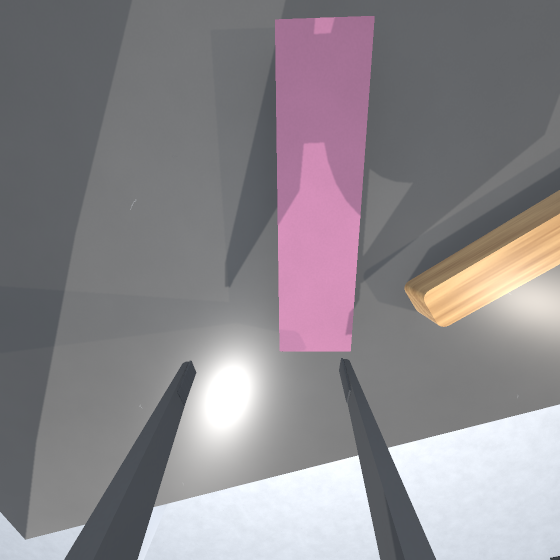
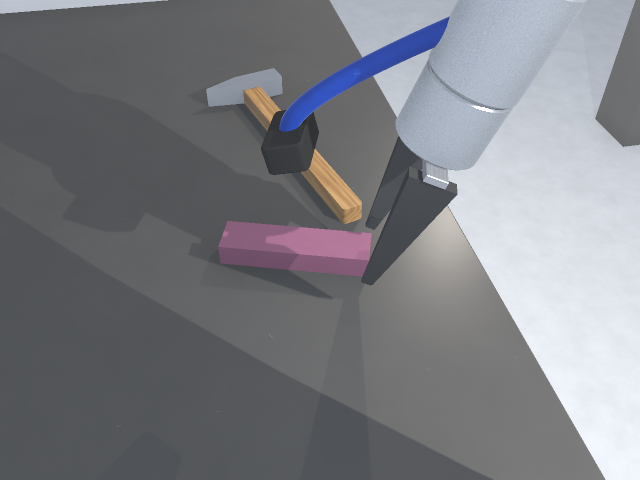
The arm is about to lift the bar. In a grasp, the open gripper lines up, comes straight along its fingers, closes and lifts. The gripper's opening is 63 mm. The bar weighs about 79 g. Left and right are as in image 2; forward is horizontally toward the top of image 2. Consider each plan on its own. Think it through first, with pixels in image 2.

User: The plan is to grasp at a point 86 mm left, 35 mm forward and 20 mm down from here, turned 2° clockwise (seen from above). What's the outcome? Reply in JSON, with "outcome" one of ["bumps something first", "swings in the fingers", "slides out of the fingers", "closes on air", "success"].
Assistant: Open fingertips: (260, 268) and (274, 219)
Their height above the table: 13 mm
Way in: clear.
The fingers overlap it by 9 mm from their tips.
Width at the pads: 33 mm
Once gripped, the pads press on it head-on.
Weight: about 79 g
Center of mass: (296, 248)
The pads can hold that.
Answer: {"outcome": "success"}

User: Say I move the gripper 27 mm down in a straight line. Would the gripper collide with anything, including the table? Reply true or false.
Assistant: Path of the gripper's tip: (368, 253) to (366, 277)
Height above the table: 32 mm to 5 mm
After 13 mm, a finger hits the bar at (370, 239).
Answer: true
